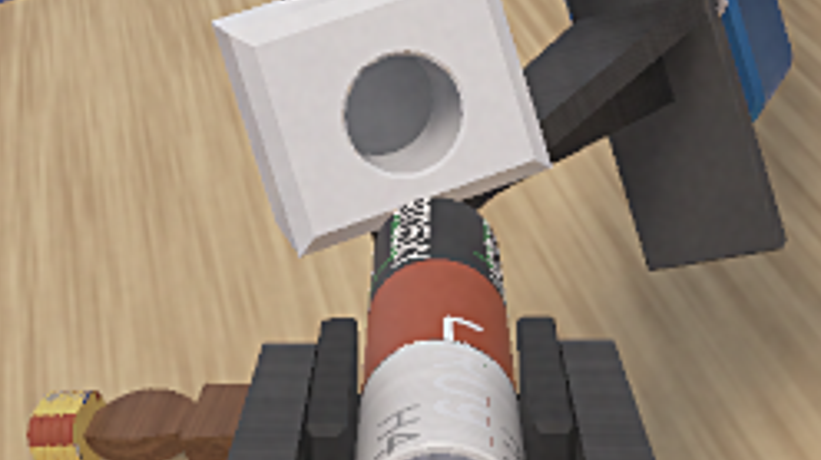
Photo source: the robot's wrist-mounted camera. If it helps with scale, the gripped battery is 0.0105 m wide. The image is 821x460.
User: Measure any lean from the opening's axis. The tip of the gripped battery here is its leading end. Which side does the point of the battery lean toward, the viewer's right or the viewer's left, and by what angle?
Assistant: The viewer's right, 12°

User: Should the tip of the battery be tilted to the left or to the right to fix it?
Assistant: The tip should be tilted to the left.

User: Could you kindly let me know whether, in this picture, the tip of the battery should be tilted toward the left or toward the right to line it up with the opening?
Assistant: The tip should be tilted toward the left.

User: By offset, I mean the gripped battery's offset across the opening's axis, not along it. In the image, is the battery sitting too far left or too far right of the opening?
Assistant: Left

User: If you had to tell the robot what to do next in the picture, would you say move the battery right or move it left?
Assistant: I'd say move it right.

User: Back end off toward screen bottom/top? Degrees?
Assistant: Toward screen bottom, 9°

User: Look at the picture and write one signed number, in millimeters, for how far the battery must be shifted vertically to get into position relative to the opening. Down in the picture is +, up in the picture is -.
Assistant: -9.3 mm

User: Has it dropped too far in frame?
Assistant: Yes
